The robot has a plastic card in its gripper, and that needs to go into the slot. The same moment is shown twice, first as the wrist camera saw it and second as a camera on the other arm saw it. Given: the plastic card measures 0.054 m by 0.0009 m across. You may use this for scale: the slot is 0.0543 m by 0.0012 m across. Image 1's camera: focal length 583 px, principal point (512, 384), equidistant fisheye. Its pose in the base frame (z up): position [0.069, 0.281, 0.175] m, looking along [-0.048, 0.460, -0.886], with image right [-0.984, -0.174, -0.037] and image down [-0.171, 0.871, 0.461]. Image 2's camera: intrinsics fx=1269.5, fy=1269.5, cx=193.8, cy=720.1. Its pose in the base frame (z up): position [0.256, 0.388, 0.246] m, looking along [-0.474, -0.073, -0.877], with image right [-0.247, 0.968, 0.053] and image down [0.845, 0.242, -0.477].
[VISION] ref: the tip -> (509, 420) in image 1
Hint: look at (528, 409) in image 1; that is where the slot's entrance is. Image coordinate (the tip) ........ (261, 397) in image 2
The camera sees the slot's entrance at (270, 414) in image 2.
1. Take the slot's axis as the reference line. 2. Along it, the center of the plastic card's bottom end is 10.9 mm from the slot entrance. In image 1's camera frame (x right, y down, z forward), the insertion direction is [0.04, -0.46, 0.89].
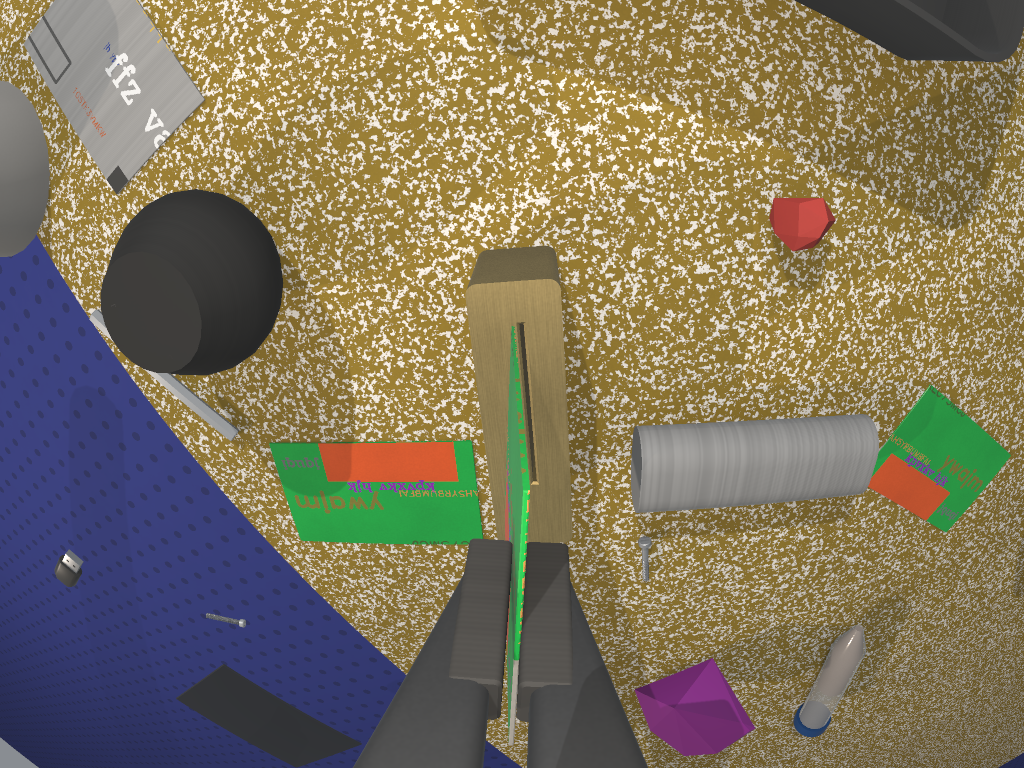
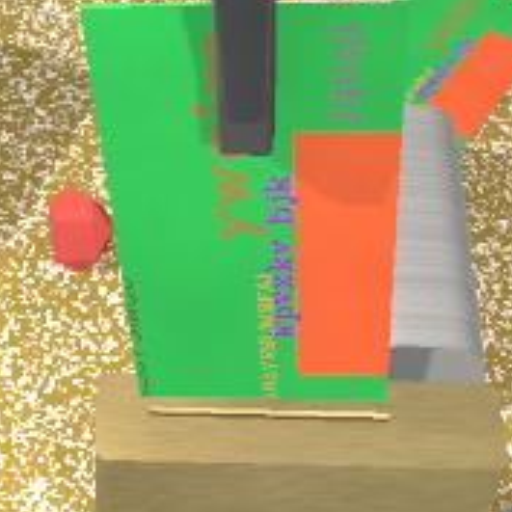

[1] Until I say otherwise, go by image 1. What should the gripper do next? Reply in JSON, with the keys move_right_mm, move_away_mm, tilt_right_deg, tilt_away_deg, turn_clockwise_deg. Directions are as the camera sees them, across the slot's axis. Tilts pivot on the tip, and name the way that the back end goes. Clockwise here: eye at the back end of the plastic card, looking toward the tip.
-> {"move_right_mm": 5.4, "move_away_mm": 2.6, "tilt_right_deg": -3, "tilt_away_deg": 8, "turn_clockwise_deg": -7}
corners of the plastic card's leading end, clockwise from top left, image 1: (511, 330), (514, 330), (507, 499), (504, 499)
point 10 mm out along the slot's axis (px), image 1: (528, 427)
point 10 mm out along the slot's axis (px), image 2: (275, 383)
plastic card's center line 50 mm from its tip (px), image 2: (251, 196)
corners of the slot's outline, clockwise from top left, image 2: (156, 409), (382, 415), (383, 419), (156, 413)
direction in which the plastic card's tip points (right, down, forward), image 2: [0.08, 0.53, 0.84]
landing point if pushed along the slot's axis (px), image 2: (257, 430)
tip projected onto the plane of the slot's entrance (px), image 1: (510, 401)
